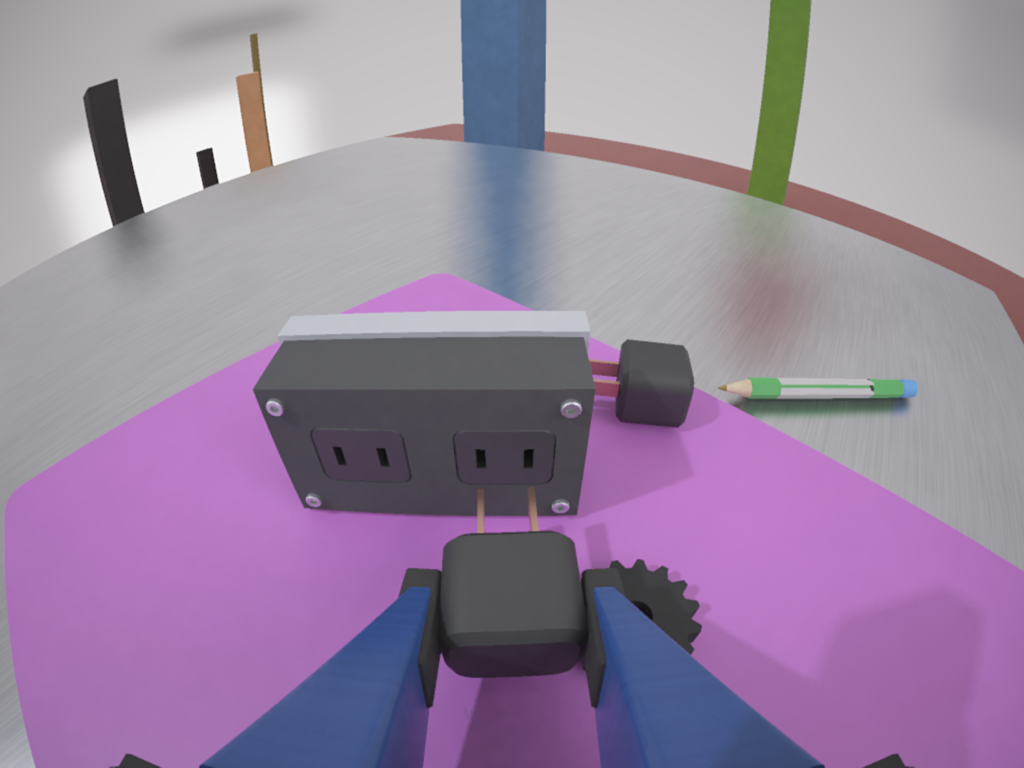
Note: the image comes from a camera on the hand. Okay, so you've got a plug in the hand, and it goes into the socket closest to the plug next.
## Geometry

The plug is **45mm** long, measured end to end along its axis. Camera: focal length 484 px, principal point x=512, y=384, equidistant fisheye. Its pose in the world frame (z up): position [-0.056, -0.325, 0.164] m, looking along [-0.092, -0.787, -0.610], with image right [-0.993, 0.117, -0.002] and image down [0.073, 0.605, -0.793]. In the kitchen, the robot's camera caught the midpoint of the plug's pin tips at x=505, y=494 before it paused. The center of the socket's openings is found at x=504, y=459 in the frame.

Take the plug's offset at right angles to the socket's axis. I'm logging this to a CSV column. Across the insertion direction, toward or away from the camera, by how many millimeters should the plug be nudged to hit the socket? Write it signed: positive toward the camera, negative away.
2.5

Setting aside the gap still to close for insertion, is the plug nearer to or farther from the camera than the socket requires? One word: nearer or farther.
farther

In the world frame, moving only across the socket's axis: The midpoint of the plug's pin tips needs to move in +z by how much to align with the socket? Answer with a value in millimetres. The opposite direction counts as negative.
2.5

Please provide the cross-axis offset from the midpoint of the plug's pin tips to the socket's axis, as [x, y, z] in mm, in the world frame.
[0.4, 0.0, 2.5]

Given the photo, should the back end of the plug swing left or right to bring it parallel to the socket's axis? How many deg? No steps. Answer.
left, 2.6°

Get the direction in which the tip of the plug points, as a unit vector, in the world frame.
[-0.07, -1.00, 0.00]

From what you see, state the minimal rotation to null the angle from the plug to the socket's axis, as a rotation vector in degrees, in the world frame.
[0, 0, -3]

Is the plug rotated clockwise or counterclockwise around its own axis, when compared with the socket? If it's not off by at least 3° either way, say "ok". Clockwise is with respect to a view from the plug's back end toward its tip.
ok

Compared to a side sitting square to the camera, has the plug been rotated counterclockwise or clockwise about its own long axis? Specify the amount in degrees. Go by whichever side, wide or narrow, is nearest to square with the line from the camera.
clockwise, 1.2°

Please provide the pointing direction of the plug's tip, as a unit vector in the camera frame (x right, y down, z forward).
[-0.04, -0.61, 0.79]

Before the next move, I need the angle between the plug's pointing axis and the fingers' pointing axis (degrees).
20.3°

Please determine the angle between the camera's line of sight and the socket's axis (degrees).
46.5°

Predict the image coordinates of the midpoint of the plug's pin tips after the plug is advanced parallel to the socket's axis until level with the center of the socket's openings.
x=506, y=465
